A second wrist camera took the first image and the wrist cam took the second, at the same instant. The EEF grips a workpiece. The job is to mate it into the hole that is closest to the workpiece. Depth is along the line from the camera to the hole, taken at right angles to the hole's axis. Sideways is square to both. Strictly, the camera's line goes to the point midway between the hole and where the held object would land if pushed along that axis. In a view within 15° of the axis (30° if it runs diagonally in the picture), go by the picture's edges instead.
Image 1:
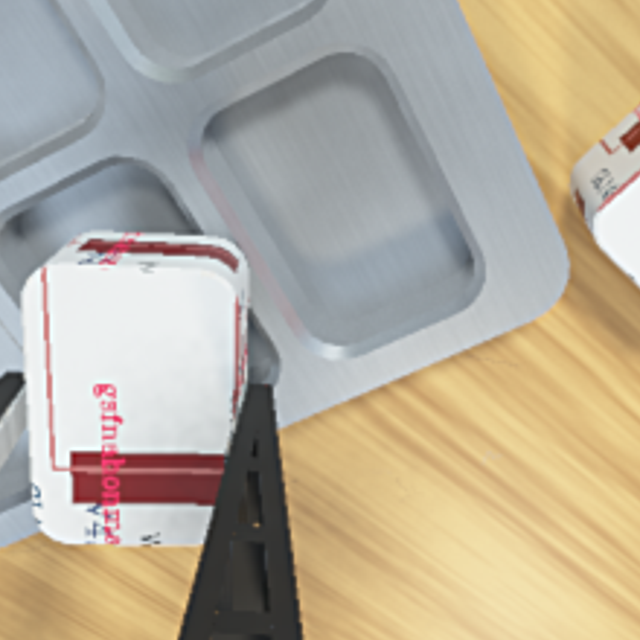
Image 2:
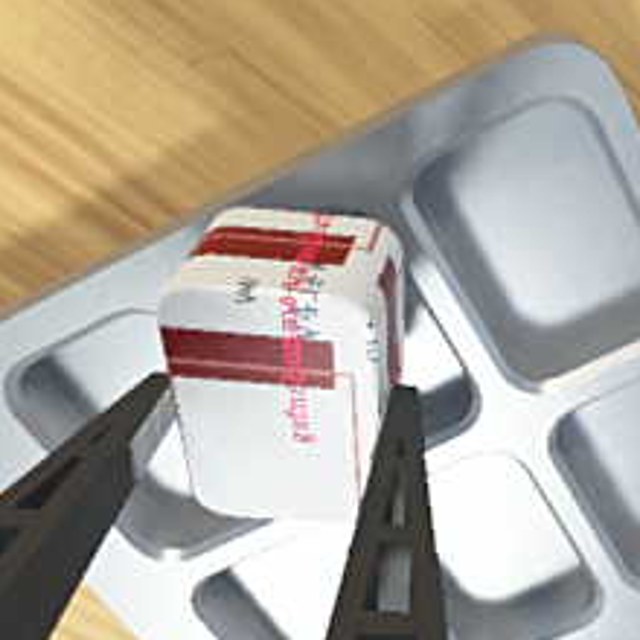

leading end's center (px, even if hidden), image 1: [157, 360]
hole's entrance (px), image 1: [136, 311]
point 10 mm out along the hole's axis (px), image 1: [122, 335]
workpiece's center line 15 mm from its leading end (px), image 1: [144, 390]
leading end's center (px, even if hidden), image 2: [314, 329]
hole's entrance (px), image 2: [345, 353]
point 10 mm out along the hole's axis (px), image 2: [337, 378]
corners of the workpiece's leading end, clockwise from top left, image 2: [211, 206], [399, 223], [402, 432], [242, 419]
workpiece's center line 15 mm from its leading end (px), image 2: [292, 378]
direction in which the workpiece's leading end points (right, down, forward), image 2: [0.03, -0.56, 0.83]
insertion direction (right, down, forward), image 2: [-0.07, -0.42, 0.90]
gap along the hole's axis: 5 mm
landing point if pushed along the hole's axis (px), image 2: [319, 317]
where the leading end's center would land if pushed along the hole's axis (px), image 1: [163, 347]
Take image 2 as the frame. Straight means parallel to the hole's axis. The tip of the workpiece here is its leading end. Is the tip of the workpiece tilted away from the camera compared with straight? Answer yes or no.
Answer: no
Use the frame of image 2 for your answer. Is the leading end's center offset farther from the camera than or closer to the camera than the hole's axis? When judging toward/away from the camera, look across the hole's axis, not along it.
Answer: closer
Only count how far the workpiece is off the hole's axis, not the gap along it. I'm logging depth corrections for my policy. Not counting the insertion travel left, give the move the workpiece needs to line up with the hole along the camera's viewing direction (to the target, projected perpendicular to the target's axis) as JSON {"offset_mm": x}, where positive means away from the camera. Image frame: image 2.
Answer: {"offset_mm": 6}
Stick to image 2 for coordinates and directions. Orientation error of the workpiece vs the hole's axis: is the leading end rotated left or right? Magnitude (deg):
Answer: 2 degrees right
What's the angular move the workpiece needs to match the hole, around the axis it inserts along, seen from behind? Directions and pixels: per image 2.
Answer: 31 degrees counterclockwise
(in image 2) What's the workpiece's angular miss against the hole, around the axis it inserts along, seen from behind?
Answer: 31 degrees clockwise
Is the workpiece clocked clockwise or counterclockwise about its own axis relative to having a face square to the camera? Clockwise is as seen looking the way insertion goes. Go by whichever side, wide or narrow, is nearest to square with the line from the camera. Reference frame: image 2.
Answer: counterclockwise
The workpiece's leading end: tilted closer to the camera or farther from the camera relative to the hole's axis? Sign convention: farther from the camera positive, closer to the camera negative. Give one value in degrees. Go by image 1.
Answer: 11
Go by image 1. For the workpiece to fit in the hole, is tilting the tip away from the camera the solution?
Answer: No
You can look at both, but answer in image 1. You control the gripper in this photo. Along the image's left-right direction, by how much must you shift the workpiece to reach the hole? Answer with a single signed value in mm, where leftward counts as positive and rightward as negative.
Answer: +8 mm
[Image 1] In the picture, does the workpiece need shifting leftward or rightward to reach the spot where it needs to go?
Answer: It needs shifting leftward.
